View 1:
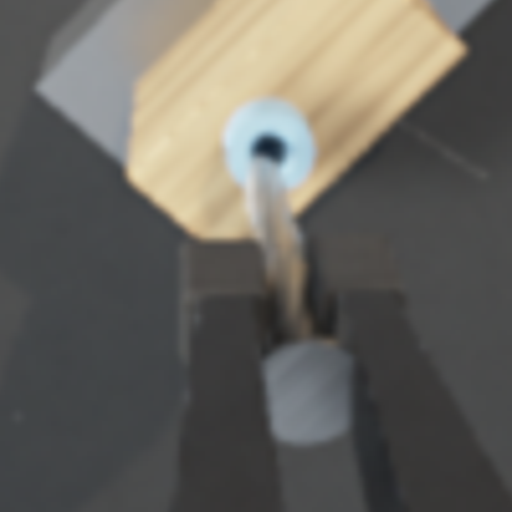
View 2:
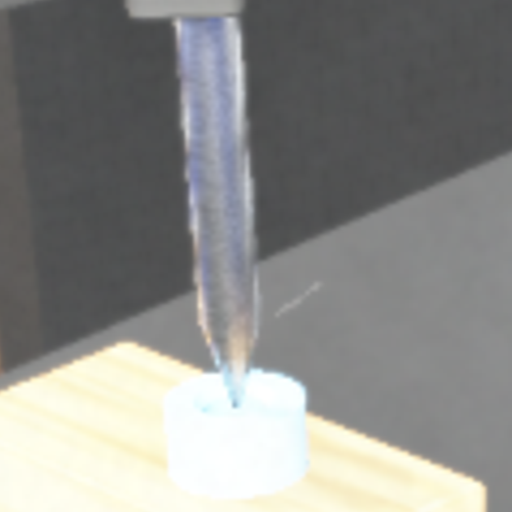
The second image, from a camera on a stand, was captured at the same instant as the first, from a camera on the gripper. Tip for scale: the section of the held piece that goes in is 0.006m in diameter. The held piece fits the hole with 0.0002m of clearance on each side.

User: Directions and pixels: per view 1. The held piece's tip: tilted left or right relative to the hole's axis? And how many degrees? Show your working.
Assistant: Tip at [259, 157]
50 mm back along its center line: [288, 298]
If it were straight, that would be at [284, 299]
The difference has a component of 4.5 px right
At about 8.03 px/mm, that's 4.5 / 8.03 = 0.6 mm
Its back end leans asin(0.6 / 50) = 1° that way, so its tip points left
Answer: Left, 1°
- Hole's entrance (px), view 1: [270, 154]
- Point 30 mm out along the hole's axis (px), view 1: [286, 230]
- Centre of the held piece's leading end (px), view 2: [237, 405]
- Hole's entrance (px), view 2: [234, 399]
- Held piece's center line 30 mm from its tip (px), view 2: [214, 111]
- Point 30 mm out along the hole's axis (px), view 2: [211, 108]
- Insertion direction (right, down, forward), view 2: [0.04, 0.86, 0.51]
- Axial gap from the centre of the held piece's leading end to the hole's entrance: 0.2 mm
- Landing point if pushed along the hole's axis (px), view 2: [237, 407]
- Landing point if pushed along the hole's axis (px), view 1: [259, 156]
